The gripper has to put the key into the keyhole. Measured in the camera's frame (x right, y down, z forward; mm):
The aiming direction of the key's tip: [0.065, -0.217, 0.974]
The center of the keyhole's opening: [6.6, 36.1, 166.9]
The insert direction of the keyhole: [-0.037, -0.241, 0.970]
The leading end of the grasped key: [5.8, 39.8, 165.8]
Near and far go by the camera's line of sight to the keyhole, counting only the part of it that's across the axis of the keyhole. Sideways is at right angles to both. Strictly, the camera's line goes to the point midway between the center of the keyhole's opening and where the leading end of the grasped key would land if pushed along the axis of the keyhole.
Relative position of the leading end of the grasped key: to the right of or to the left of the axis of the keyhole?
Left
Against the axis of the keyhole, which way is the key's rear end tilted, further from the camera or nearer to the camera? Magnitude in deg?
Nearer, 2°
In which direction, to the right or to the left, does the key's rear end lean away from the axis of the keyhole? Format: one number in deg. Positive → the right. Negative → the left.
-6
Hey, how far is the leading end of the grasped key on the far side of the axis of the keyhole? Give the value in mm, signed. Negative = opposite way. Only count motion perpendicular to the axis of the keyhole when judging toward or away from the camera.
3.2
